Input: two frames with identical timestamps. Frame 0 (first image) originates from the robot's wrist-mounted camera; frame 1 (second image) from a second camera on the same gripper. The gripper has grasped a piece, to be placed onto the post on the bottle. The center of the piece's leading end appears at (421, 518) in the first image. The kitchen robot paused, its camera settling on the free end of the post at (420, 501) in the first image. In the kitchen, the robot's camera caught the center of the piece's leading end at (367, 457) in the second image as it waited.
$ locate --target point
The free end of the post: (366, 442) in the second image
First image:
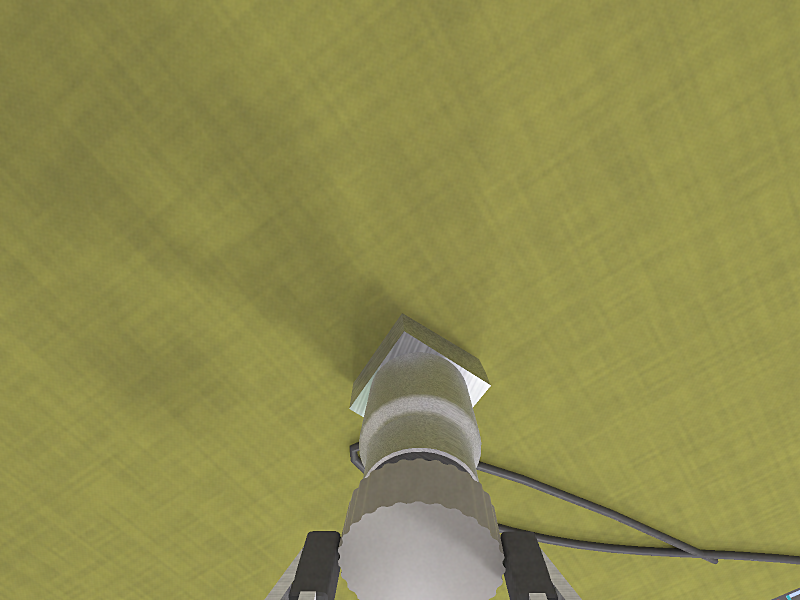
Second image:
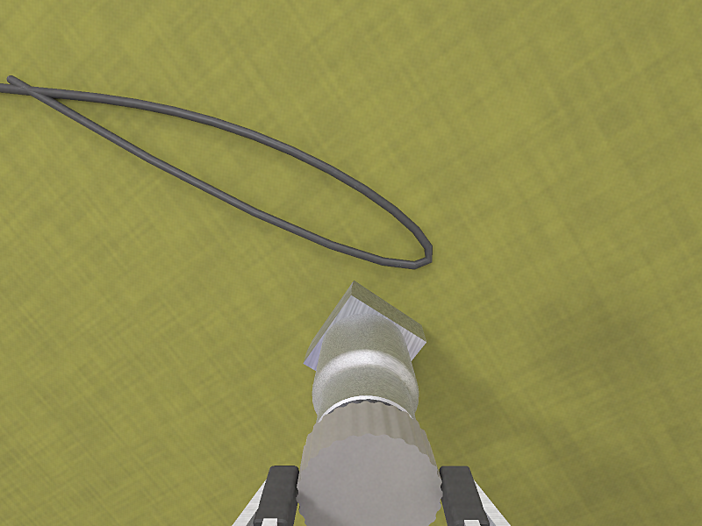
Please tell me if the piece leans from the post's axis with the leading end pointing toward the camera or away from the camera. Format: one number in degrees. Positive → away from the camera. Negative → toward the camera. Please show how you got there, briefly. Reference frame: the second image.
Leading end at (367, 457)
10 mm back along its center line: (368, 484)
If it were straight, that would be at (367, 486)
The difference has a component of 1.1 px toward the camera
At about 2.7 px/mm, that's 1.1 / 2.7 = 0.4 mm
Its back end leans asin(0.4 / 10) = 2° that way, so its leading end points away from the camera
Answer: 2
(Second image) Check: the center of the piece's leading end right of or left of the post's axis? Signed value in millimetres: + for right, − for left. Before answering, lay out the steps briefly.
Leading end at (367, 457), post at (366, 442)
Gap along the axis ≈ 6.1 mm
Pushed straight on, it lands at (366, 442)
Its miss has a component of 0.0 px left
Scale that way ≈ 2.95 px/mm
Offset = 0.0 / 2.95 = 0.0 mm
Answer: 0.0
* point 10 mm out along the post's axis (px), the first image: (421, 530)
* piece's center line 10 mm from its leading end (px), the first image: (420, 552)
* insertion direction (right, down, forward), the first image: [0.04, -0.28, 0.96]
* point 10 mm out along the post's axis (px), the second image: (367, 468)
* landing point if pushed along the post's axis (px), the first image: (420, 500)
